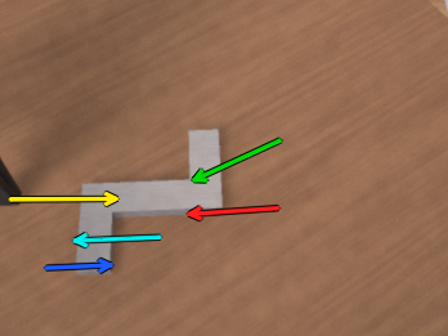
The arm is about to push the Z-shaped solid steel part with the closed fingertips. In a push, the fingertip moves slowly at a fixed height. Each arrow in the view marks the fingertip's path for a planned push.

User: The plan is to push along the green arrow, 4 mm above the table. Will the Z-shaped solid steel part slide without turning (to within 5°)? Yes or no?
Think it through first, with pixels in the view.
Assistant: The push goes from (279, 140) to (194, 179).
In the view, it goes mostly left.
The center of mass is at (152, 198).
The push's line passes through the center of mass.
Pushing left, through the center of mass, slides it with almost no turn.
Answer: Yes
